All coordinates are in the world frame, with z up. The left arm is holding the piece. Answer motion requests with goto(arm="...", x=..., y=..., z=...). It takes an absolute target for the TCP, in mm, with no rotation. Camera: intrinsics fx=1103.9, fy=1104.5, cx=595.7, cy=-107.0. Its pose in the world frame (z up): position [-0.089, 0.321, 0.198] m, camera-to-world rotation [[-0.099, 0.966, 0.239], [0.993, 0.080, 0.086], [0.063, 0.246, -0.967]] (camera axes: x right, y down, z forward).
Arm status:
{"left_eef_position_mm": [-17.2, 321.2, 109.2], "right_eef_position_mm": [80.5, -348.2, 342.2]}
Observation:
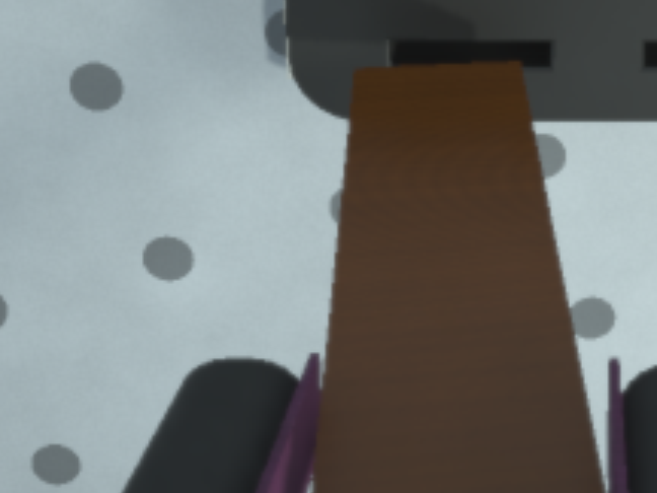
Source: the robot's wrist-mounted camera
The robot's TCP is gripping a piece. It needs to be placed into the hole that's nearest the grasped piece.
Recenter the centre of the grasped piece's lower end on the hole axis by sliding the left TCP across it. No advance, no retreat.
goto(arm="left", x=-18.1, y=325.6, z=109.2)
